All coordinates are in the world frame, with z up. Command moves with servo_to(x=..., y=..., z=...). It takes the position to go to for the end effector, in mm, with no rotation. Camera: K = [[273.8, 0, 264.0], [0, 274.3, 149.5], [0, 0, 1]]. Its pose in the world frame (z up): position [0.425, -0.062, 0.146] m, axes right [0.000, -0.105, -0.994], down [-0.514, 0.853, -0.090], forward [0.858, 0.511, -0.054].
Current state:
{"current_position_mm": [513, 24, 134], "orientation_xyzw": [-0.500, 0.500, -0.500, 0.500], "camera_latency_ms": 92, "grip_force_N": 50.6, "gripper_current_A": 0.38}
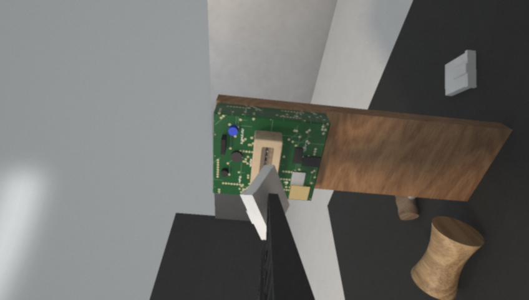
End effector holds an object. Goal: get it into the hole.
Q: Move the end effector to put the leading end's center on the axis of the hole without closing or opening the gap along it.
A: servo_to(x=513, y=24, z=140)

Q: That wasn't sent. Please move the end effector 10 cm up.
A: servo_to(x=513, y=24, z=234)
